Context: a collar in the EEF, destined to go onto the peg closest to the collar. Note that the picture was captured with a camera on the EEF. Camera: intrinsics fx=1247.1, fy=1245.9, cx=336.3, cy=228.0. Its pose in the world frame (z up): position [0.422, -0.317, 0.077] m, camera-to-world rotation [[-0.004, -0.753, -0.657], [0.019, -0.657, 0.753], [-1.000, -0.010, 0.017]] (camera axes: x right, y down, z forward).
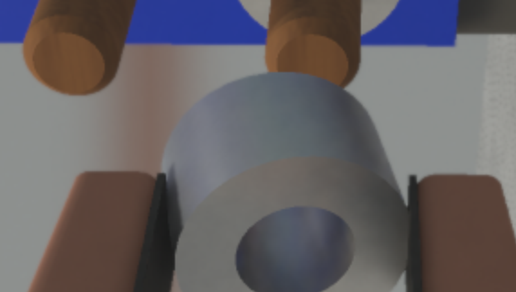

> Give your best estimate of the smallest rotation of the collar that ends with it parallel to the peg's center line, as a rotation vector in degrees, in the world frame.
[-12, 0, -2]
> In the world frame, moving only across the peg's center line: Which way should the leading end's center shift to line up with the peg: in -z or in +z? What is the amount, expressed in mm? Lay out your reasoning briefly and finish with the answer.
Move right ≈ 3.6 mm, along [-0.09, 0.00, -1.00]
Move away from the camera ≈ -0.7 mm, along [-1.00, 0.00, 0.09]
z: 3.6 × -1.0 + -0.7 × 0.09 = -3.7 mm
Answer: -z, 3.7 mm
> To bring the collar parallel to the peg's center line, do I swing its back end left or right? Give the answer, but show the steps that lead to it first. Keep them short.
Leading end at [271, 164]
10 mm back along its center line: [287, 223]
If it were straight, that would be at [265, 226]
The difference has a component of 21.3 px right
At about 10.08 px/mm, that's 21.3 / 10.08 = 2.1 mm
Its back end leans asin(2.1 / 10) = 12° that way, so its leading end points left
Answer: left
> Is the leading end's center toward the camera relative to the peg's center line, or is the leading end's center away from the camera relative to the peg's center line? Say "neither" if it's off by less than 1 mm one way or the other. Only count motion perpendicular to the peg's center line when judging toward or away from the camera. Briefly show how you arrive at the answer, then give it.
Leading end at [271, 164], peg at [312, 65]
Gap along the axis ≈ 18.3 mm
Pushed straight on, it lands at [281, 67]
Its miss has a component of 5.1 px away from the camera
Scale that way ≈ 7.19 px/mm
Offset = 5.1 / 7.19 = 0.7 mm
Answer: neither
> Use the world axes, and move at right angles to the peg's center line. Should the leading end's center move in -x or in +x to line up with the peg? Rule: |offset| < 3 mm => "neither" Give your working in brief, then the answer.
Move right ≈ 3.6 mm, along [-0.09, 0.00, -1.00]
Move away from the camera ≈ -0.7 mm, along [-1.00, 0.00, 0.09]
x: 3.6 × -0.09 + -0.7 × -1.0 = 0.4 mm
Answer: neither
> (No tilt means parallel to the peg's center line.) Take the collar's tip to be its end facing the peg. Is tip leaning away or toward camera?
away
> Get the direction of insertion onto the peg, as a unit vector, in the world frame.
[0.00, 1.00, 0.00]
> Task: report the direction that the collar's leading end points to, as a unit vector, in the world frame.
[-0.03, 0.98, 0.21]
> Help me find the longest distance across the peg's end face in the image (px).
72 px
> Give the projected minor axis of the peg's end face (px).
60 px
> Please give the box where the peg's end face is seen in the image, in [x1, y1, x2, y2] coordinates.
[276, 34, 347, 94]
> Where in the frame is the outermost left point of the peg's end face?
[276, 62]
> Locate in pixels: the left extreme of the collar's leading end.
[161, 169]
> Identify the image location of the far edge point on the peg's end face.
[309, 94]
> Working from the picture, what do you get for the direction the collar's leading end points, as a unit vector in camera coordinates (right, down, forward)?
[-0.20, -0.62, 0.76]
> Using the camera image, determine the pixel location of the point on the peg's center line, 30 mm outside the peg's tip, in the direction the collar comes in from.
[301, 235]
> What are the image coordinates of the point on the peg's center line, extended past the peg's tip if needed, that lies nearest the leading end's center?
[306, 162]
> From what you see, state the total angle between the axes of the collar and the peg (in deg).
12°
